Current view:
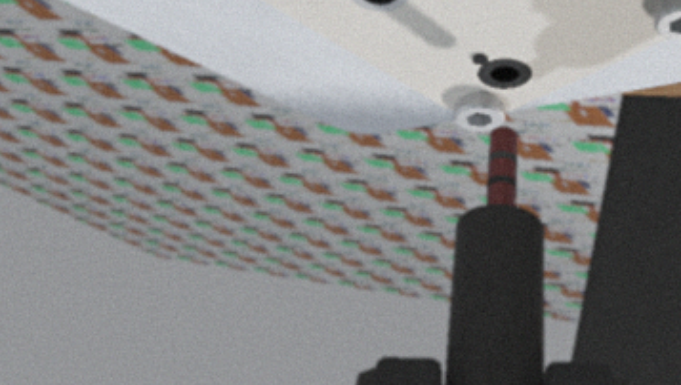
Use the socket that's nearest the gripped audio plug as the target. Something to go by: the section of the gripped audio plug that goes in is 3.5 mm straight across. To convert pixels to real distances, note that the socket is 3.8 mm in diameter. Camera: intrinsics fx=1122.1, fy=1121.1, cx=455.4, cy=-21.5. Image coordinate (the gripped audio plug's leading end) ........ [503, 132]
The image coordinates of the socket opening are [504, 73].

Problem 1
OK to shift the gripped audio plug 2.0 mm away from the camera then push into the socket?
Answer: No. That move goes the wrong way. Tilt the gripped audio plug's tail end 3° right and 8° away from the camera, pivoting on its tip. Shift the gripped audio plug 2.0 mm towards the camera. Then push it straight in.
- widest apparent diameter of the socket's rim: 30 px
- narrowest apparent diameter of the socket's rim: 17 px
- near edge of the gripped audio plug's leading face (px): [503, 125]
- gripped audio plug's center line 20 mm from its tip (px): [498, 276]
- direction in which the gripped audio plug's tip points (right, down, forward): [0.06, -0.69, 0.72]
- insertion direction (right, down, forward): [0.01, -0.78, 0.62]
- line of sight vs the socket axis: 56°
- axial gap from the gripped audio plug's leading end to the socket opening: 7.2 mm
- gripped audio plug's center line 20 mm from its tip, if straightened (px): [507, 287]
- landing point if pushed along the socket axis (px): [502, 82]
